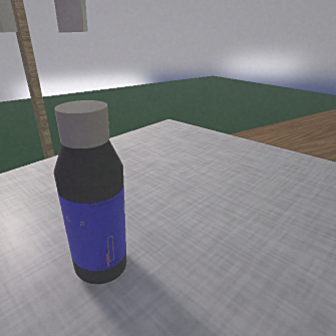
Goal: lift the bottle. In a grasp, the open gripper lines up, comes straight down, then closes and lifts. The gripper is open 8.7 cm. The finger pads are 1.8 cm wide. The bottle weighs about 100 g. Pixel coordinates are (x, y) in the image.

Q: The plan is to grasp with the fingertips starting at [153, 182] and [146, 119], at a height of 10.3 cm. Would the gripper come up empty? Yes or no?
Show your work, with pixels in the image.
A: Way in: clear.
Between the pads: nothing. They close 1.3 cm to the side of it.
Answer: Yes
